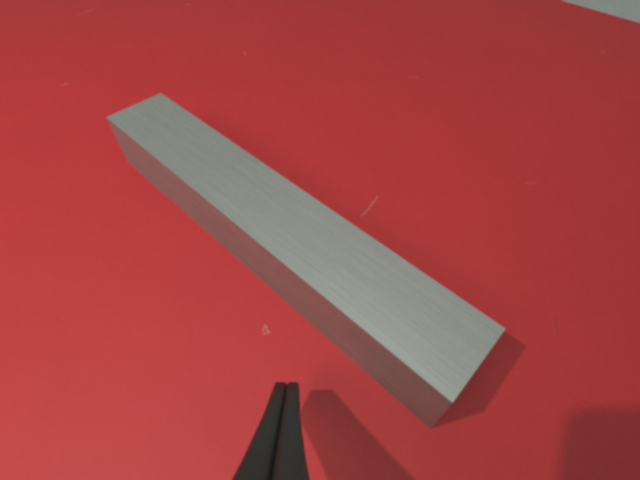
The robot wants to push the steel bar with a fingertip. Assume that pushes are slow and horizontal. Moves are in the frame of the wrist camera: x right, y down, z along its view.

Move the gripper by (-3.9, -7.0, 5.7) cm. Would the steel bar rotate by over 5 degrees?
Yes.

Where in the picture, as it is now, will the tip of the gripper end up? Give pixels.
(212, 194)

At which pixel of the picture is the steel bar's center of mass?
(264, 222)

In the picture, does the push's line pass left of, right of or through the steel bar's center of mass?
Left of it
